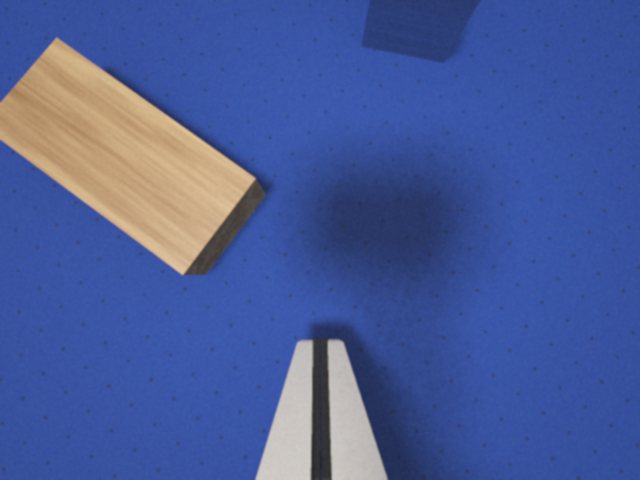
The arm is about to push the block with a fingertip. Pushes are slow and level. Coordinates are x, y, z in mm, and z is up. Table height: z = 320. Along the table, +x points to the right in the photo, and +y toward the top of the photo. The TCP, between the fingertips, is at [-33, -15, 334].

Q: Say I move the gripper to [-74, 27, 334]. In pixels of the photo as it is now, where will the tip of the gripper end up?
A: [185, 209]

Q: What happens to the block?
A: It slides along with almost no turn.
